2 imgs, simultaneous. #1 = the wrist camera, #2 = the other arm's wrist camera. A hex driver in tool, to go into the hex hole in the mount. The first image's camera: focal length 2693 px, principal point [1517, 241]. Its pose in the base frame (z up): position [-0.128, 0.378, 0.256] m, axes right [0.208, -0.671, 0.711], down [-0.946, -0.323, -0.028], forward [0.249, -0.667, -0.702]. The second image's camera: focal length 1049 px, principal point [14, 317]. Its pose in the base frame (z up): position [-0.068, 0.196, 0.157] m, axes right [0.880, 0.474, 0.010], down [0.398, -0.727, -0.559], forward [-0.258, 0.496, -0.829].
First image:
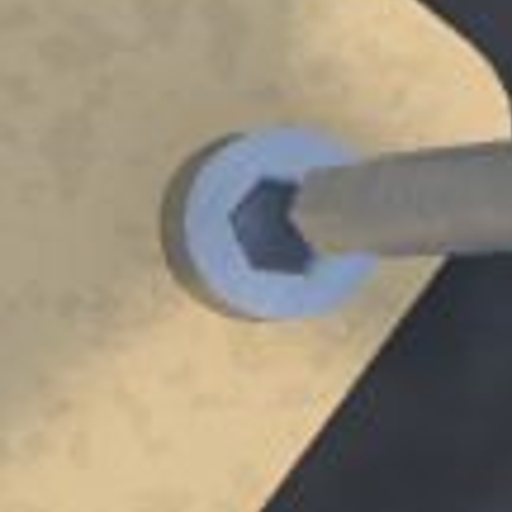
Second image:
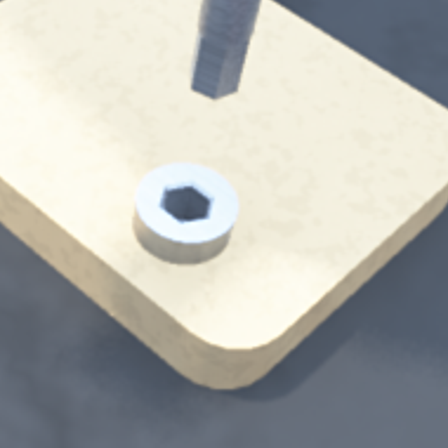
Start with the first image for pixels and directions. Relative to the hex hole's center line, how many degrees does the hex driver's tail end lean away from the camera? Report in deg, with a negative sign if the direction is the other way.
0

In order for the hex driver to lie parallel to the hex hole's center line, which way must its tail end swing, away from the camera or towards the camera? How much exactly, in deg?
0°

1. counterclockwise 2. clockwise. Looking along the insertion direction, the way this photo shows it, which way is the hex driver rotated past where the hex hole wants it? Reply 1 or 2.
1

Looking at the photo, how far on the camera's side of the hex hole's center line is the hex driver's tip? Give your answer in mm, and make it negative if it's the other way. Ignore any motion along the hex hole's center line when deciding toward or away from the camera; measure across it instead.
4.1

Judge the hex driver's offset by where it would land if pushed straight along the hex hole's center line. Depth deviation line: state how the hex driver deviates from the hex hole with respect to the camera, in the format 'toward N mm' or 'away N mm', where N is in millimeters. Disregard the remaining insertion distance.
toward 4.1 mm

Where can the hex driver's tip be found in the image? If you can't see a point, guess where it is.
[336, 210]

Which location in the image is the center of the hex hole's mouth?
[287, 224]

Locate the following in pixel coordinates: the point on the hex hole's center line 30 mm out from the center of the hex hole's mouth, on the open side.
[449, 210]

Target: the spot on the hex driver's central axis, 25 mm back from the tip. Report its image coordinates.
[486, 197]

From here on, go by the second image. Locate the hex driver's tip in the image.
[212, 83]

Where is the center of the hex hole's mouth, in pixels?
[186, 201]

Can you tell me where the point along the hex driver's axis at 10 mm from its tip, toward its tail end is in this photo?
[225, 27]

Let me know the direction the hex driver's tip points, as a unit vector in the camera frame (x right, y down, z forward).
[-0.01, 0.56, 0.83]

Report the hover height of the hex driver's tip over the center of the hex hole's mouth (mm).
20.3 mm

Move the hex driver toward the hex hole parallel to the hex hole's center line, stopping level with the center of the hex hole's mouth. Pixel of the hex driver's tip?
[190, 181]

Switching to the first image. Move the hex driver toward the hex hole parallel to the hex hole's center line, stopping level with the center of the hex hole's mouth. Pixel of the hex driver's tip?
[232, 220]
